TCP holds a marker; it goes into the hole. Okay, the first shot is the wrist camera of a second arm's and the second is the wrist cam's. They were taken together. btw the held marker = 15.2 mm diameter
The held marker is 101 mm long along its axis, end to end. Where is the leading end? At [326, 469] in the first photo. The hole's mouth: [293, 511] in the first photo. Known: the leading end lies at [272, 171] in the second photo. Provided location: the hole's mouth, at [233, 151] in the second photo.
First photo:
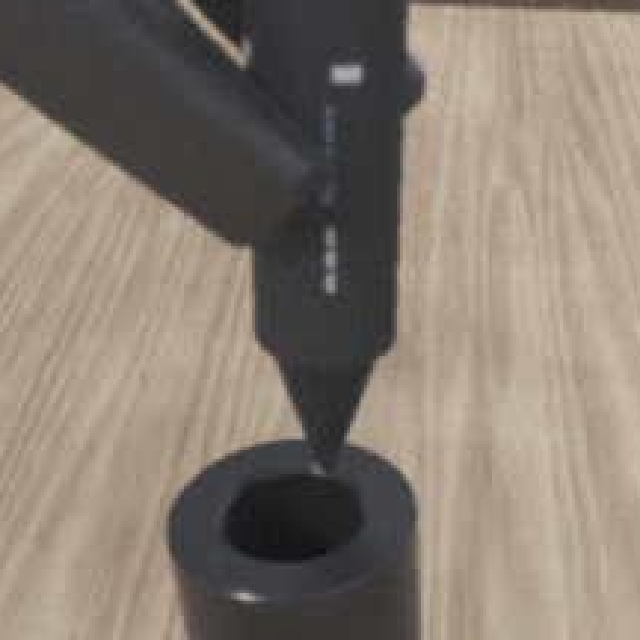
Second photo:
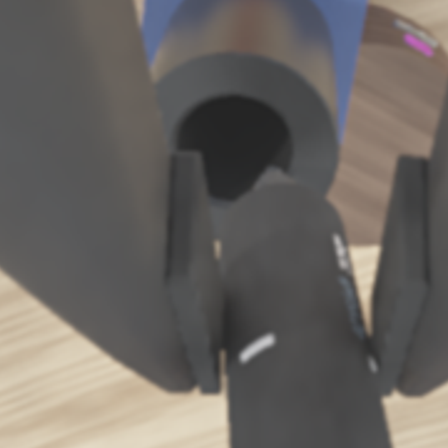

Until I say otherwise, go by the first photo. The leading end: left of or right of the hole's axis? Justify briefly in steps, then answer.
Leading end at [326, 469], hole at [293, 511]
Gap along the axis ≈ 2.8 mm
Pushed straight in, it lands at [327, 487]
Its miss has a component of 36.9 px right
Scale that way ≈ 8.8 px/mm
Offset = 36.9 / 8.8 = 4.2 mm
=> Right
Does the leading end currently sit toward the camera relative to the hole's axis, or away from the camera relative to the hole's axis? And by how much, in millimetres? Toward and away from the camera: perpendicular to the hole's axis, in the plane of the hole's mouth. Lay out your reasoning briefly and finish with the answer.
The first photo: leading end at [326, 469], hole at [293, 511]
The second photo: leading end at [272, 171], hole at [233, 151]
Let g be the gap along the axis, d the offset away from the first photo's camera, and s the offset to the right in the first photo
s ≈ 4.2 mm
In the first photo it looks 4.4 mm out along the axis: 0.76 g + 0.65 d - 0.01 s = 4.4
In the second photo it looks 2.0 mm out along the axis: 0.39 g - 0.59 d + 0.71 s = 2.0
Solving: g = 2.8 mm, d = 3.5 mm
=> Away, 3.5 mm
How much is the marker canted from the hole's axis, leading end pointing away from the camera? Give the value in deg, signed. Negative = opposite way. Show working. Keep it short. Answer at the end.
Leading end at [326, 469]
50 mm back along its center line: [326, 47]
If it were straight, that would be at [285, 56]
The difference has a component of 10.2 px away from the camera
At about 4.03 px/mm, that's 10.2 / 4.03 = 2.5 mm
Its tail end leans asin(2.5 / 50) = 3° that way, so its leading end points toward the camera
=> -3
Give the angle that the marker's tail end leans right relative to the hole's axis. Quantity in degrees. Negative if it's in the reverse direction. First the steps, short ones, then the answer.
Leading end at [326, 469]
50 mm back along its center line: [326, 47]
If it were straight, that would be at [285, 56]
The difference has a component of 42.3 px right
At about 10.87 px/mm, that's 42.3 / 10.87 = 3.9 mm
Its tail end leans asin(3.9 / 50) = 4° that way, so its leading end points left
=> +4
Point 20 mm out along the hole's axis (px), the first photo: [276, 370]
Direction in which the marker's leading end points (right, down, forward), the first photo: [-0.14, 0.83, 0.54]
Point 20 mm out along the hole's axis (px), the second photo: [225, 215]
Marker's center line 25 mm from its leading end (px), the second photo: [285, 266]
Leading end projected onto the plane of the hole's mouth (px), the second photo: [272, 163]
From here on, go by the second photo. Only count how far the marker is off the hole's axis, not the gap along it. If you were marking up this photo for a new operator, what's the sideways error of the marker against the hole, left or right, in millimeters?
Right, 5.3 mm
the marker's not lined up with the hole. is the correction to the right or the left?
to the left
